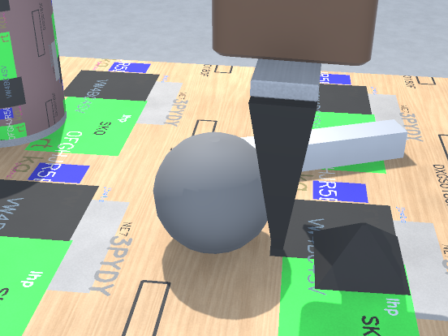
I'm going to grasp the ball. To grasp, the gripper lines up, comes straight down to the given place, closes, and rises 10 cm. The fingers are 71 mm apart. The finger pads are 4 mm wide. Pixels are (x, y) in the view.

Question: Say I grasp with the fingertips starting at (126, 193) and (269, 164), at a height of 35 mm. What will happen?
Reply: It's held firmly, and lifts cleanly.
